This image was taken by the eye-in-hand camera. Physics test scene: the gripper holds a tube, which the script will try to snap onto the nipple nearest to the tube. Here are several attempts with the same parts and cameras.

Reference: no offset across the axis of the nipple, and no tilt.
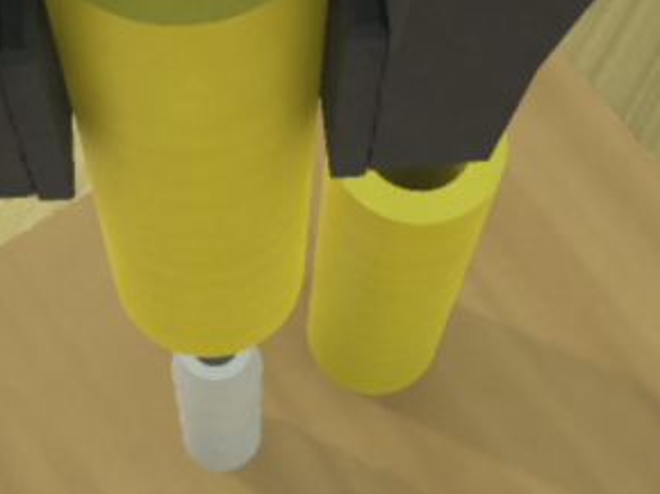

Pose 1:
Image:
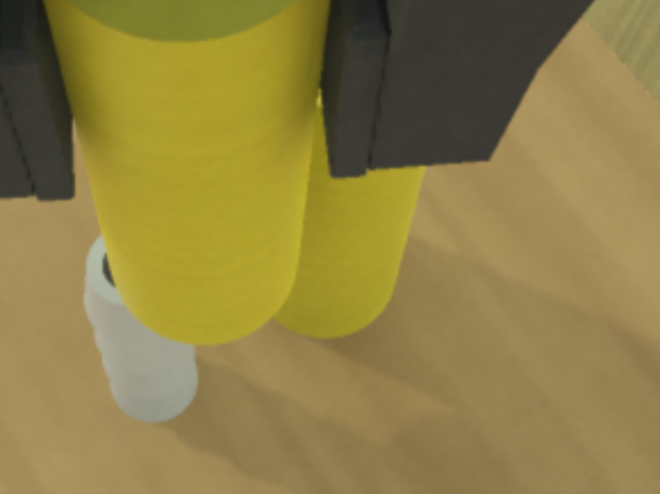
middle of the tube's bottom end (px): x=204, y=255
